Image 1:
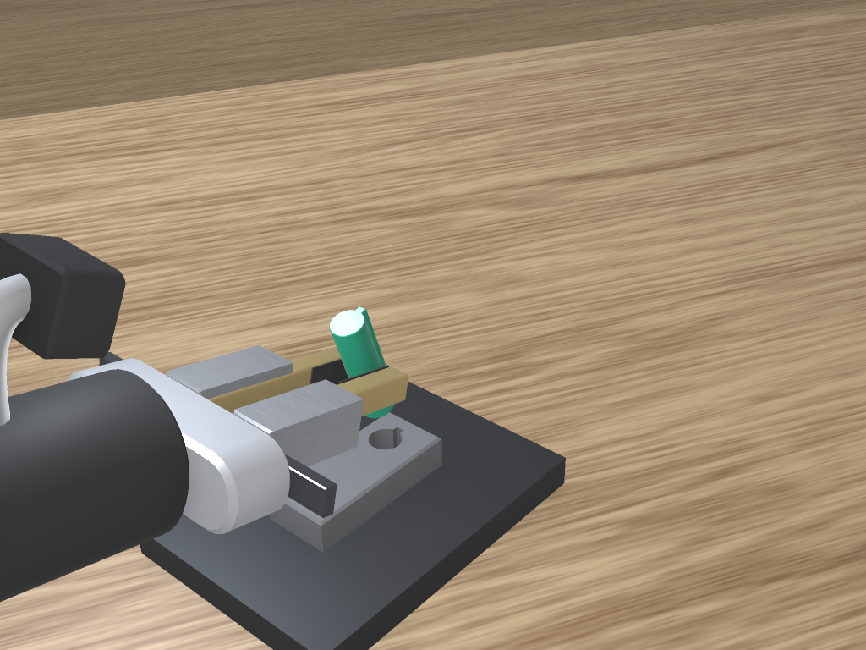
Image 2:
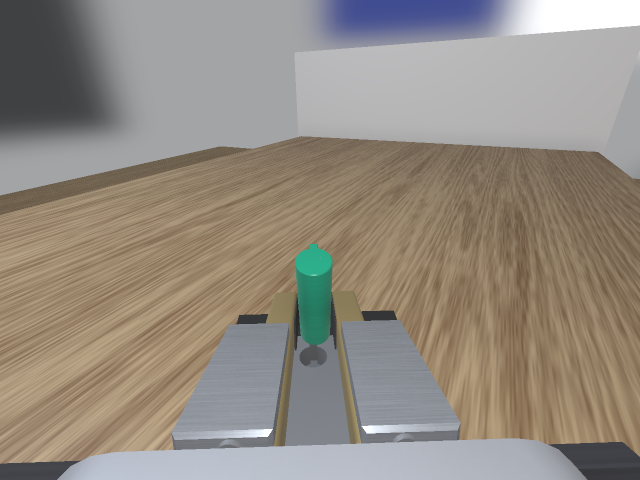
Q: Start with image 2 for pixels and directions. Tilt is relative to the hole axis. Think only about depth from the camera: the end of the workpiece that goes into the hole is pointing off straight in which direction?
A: Away from the camera
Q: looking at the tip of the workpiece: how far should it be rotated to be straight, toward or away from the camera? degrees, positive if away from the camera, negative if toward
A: -18°
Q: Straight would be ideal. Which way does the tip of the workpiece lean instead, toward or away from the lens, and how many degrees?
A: Away from the lens, 18°
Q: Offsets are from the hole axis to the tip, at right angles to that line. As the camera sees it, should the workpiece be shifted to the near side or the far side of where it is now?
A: the far side
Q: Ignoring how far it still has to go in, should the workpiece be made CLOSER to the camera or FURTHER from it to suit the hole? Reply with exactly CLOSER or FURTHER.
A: FURTHER
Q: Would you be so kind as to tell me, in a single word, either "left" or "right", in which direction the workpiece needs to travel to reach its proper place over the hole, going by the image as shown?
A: left
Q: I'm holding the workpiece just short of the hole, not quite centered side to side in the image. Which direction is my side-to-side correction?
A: Leftward.
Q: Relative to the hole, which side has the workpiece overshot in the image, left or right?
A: Right
